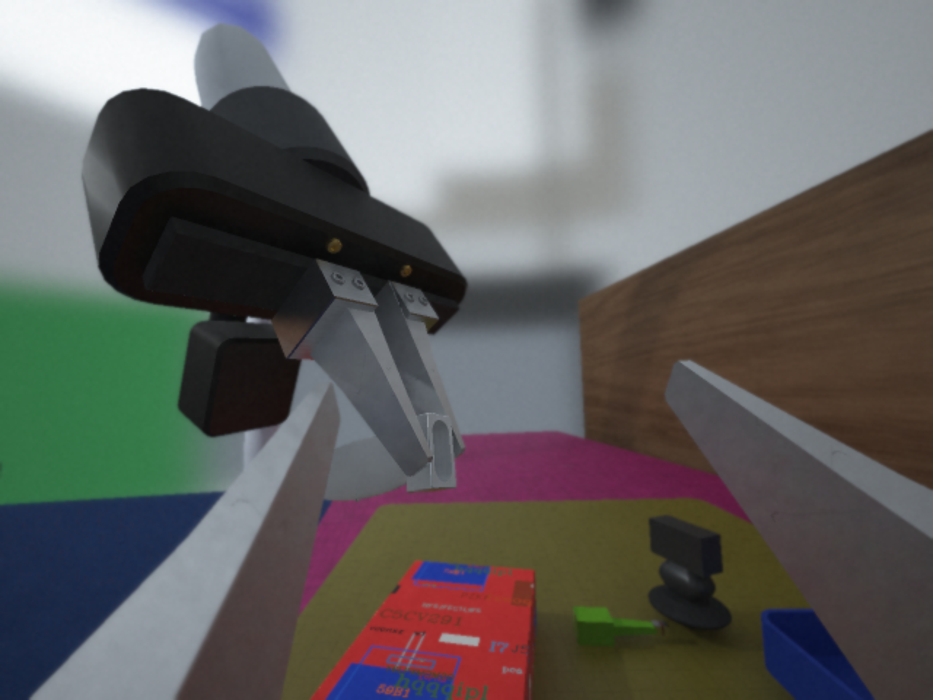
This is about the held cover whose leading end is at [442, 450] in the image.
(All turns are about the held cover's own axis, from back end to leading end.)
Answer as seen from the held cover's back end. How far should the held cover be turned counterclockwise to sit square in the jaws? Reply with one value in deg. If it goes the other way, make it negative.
-12
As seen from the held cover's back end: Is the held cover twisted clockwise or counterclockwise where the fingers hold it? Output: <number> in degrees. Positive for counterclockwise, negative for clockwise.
12
